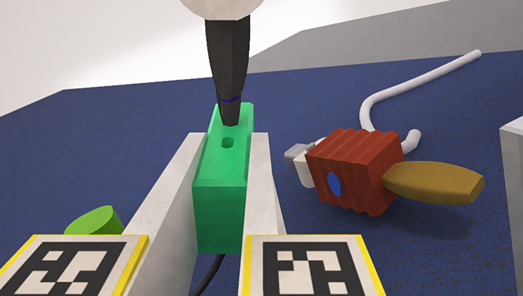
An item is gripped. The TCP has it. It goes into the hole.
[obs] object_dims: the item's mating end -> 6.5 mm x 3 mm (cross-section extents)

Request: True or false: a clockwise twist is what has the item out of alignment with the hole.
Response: True
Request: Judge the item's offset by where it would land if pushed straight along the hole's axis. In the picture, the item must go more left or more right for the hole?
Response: More left
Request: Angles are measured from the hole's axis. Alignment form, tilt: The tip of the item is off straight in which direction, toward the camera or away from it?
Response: The tip is off straight by 4.8° toward the camera.
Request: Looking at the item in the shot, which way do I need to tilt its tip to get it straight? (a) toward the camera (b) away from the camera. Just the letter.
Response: b
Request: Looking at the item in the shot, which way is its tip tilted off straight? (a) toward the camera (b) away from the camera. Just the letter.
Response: a
